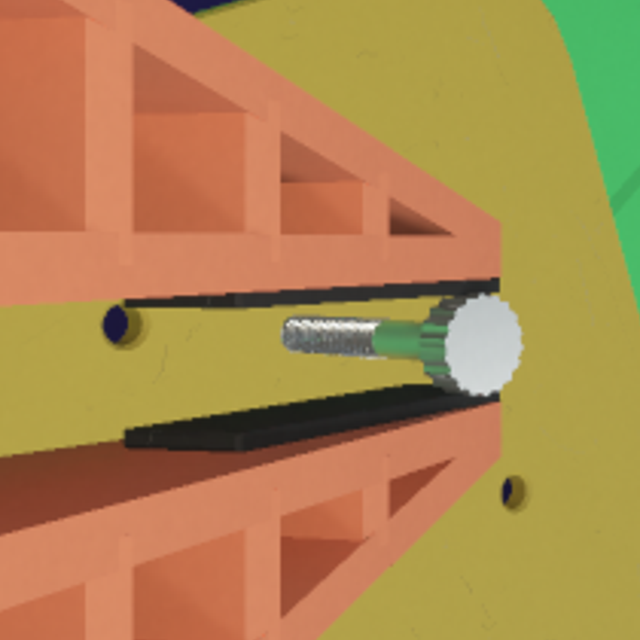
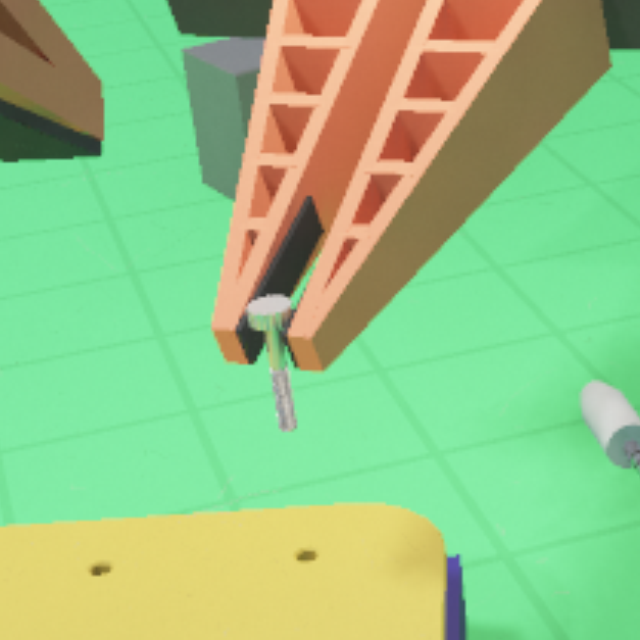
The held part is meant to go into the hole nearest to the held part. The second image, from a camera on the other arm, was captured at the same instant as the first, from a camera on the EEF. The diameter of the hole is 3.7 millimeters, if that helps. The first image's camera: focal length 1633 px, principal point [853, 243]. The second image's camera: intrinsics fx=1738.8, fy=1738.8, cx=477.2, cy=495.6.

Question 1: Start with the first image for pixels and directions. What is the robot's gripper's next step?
It's lined up and straight, so slide it straight in.
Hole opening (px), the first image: [125, 324]
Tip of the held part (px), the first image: [295, 333]
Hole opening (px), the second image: [306, 554]
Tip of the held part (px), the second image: [288, 427]
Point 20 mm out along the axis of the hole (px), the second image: [291, 450]
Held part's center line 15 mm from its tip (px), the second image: [275, 343]
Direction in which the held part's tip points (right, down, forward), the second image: [0.08, 0.86, 0.51]
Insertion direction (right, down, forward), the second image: [0.07, 0.86, 0.50]
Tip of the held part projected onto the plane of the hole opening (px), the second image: [306, 554]
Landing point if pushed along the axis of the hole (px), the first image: [125, 324]
